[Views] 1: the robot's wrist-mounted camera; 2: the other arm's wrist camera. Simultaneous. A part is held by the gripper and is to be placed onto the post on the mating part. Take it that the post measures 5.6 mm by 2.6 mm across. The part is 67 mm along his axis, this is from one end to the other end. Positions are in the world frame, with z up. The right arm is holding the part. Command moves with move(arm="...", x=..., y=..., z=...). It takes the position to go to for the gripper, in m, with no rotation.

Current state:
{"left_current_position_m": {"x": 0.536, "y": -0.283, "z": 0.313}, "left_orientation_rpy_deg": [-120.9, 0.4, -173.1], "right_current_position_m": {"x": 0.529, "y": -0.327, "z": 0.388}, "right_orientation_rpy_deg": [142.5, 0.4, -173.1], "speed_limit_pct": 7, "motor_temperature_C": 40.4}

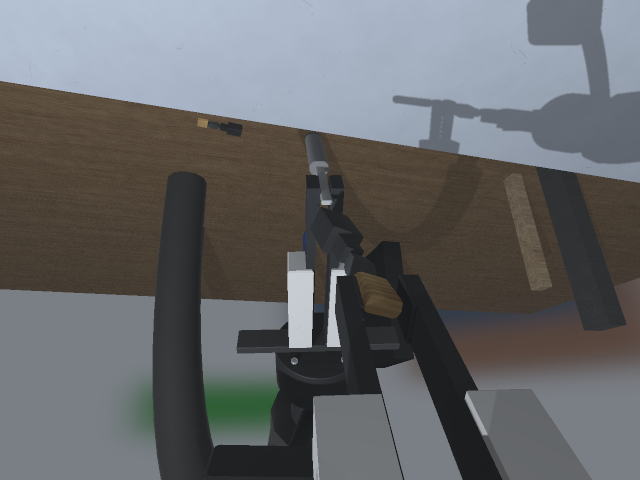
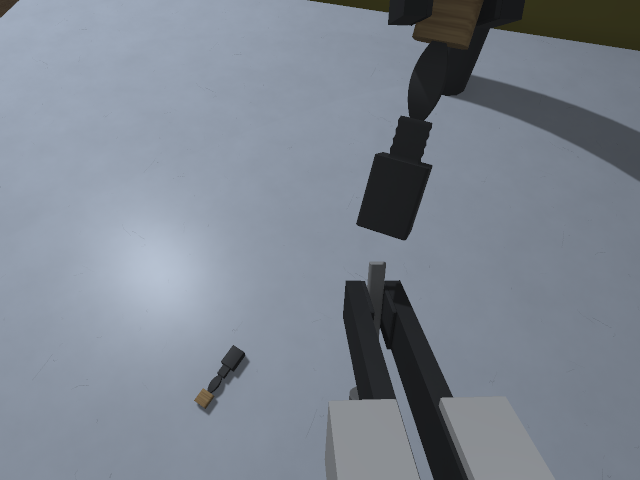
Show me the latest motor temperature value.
40.4 C
